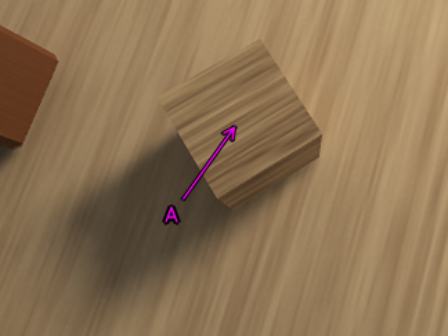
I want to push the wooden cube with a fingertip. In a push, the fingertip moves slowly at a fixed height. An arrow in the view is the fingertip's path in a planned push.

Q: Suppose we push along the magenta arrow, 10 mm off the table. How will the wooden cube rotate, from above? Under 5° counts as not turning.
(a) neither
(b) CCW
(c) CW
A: c

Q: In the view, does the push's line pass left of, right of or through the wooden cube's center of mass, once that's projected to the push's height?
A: Left of it

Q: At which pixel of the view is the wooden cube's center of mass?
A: (245, 130)

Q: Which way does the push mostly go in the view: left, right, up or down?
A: up
